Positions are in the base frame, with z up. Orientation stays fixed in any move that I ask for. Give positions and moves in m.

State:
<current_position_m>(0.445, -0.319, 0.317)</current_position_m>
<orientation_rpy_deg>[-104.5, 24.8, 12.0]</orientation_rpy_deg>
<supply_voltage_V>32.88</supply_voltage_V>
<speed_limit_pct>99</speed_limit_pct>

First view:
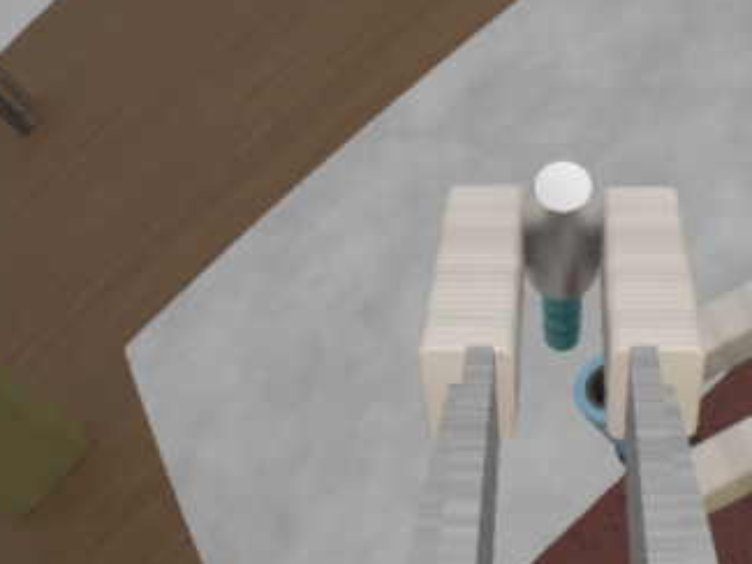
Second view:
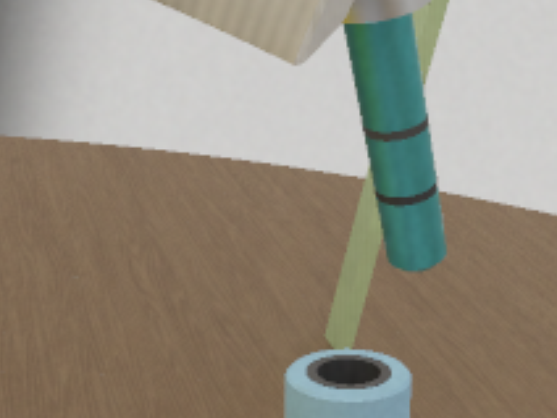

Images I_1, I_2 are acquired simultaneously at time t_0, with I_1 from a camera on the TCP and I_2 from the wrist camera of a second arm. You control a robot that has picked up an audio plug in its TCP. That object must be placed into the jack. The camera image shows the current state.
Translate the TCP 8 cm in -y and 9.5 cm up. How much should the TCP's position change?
(0.000, -0.080, 0.095)

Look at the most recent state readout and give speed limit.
99%
